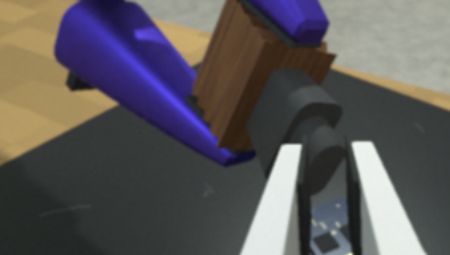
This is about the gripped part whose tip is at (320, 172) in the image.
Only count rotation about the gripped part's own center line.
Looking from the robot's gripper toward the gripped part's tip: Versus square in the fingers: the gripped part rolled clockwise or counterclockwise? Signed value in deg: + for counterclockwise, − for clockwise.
-1.8

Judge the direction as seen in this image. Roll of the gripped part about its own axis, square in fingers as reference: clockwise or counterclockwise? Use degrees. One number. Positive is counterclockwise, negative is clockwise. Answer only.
1.8
